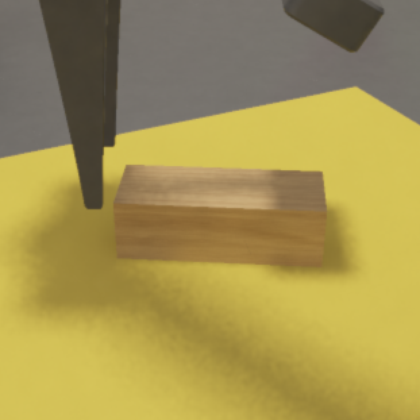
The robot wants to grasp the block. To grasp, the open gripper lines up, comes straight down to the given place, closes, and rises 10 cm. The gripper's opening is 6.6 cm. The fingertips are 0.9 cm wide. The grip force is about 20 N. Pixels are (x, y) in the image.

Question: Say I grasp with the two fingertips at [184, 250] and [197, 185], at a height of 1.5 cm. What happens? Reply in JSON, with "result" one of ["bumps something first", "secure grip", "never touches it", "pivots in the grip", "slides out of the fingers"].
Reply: {"result": "secure grip"}
